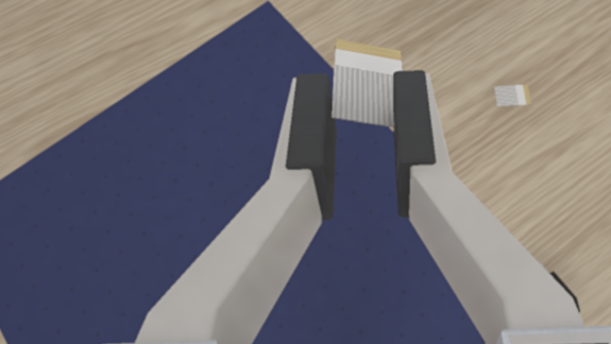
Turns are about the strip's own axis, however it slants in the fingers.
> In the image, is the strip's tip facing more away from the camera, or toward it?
away
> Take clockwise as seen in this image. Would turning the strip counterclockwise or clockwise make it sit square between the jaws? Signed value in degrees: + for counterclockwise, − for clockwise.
16
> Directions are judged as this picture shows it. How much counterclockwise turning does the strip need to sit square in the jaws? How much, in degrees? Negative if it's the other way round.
16
